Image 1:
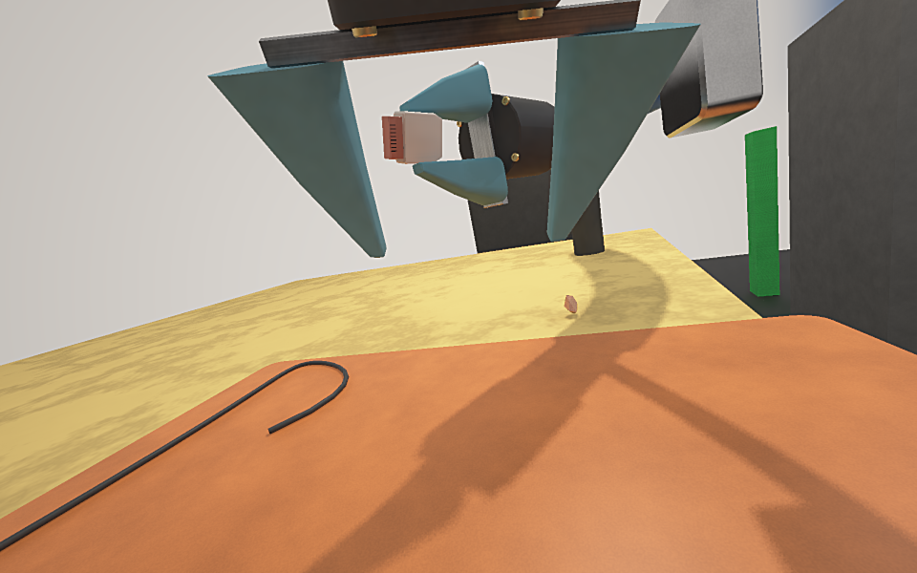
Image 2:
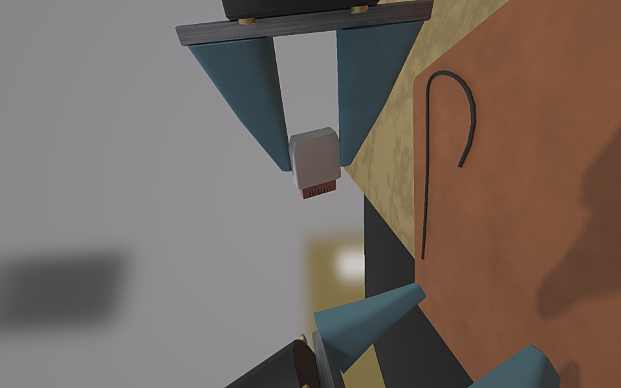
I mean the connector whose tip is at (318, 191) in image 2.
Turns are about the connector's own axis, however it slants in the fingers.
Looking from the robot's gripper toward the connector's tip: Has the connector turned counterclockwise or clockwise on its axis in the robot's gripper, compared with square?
counterclockwise

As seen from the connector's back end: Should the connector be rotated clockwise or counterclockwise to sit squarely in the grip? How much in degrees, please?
18° clockwise

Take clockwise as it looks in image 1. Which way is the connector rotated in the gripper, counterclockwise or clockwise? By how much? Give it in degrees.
18° clockwise

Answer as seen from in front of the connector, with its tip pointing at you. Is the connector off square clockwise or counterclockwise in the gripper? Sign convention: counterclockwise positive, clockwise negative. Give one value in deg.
-18
